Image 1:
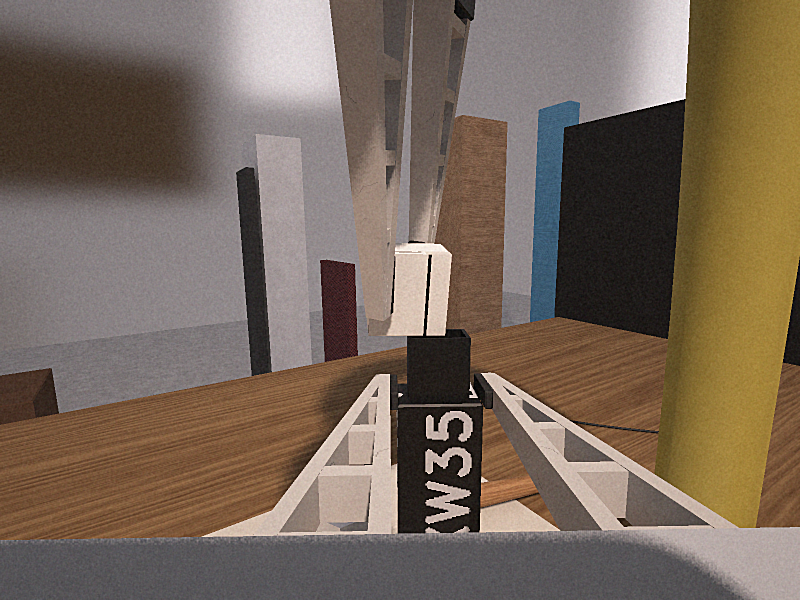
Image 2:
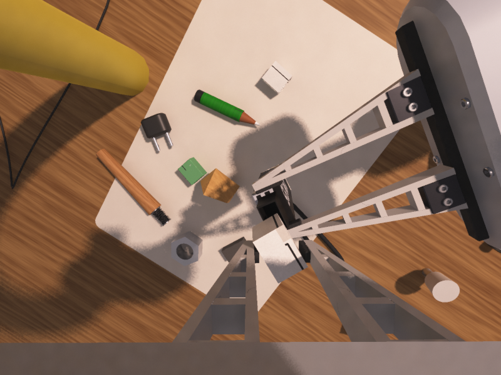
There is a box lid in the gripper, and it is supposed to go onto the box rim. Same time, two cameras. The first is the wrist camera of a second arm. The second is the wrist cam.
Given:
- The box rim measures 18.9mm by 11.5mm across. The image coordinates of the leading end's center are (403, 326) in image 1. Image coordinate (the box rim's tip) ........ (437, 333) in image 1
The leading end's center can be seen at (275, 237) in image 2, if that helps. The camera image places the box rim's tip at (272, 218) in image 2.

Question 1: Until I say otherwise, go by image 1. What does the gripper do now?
Tilt the box lid's back end 3° left and 8° farther from the camera, pivoting on its leading end. Roll it 5° clockwise, as seen from its back end. Shift the box lid 10.7 mm right and 2.6 mm closer to the camera. Then guide it straight on.

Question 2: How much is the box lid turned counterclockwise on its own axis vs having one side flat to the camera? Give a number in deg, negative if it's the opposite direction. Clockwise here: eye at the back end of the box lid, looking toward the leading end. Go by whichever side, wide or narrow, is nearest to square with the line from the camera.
8

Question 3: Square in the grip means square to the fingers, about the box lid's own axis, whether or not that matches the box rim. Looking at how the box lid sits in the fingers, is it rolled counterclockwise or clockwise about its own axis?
counterclockwise
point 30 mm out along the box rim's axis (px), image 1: (438, 237)
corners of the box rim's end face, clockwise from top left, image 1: (406, 329), (464, 328), (470, 338), (408, 338)
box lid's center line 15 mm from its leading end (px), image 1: (406, 281)
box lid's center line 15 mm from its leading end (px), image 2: (278, 246)
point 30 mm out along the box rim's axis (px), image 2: (271, 240)
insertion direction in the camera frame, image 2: [0.12, -0.22, 0.97]
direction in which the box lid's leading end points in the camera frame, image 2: [0.01, -0.12, 0.99]
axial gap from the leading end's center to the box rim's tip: 1.7 mm
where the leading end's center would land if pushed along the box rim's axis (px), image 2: (275, 236)
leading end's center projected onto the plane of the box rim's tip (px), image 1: (403, 331)

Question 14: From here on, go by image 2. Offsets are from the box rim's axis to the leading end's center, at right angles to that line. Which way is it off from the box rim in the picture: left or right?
Right

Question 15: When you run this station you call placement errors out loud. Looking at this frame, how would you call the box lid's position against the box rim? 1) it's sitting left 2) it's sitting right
2
